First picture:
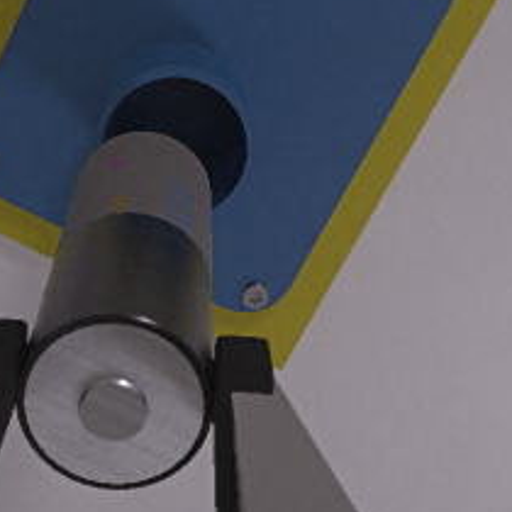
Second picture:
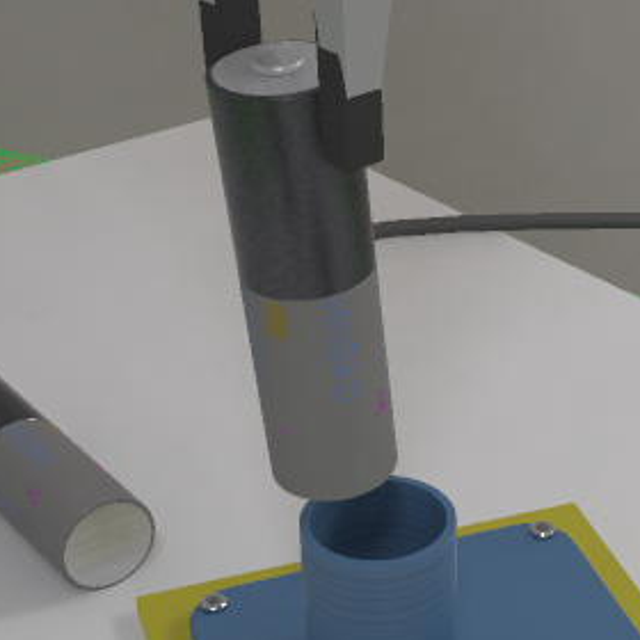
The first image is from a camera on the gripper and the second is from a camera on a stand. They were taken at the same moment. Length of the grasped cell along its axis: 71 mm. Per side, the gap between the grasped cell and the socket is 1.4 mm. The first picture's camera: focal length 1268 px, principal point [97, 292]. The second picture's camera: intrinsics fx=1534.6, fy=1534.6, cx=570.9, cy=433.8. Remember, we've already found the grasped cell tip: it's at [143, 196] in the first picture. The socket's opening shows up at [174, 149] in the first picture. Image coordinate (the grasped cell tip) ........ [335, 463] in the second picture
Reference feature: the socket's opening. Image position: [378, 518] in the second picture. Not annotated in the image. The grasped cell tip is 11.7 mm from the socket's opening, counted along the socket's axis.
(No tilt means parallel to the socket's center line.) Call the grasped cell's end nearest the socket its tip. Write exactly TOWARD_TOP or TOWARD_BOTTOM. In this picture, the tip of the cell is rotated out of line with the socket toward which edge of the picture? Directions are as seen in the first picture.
TOWARD_TOP

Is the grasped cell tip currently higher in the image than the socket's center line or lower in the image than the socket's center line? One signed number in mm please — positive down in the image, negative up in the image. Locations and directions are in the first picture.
+5.1

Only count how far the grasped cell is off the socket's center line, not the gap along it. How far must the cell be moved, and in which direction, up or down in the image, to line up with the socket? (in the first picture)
5.1 mm up

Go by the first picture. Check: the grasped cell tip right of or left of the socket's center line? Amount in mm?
left, 4.6 mm

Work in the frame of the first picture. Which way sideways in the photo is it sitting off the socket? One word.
left
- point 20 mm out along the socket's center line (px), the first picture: [172, 176]
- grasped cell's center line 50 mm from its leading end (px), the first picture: [124, 327]
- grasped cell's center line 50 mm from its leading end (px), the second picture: [297, 195]
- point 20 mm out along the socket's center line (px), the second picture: [374, 420]
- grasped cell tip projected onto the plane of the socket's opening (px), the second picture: [338, 520]
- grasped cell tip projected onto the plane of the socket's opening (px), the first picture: [146, 179]

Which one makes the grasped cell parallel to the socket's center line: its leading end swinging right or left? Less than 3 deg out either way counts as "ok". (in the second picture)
left

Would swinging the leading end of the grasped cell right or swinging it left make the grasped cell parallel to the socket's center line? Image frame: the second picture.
left
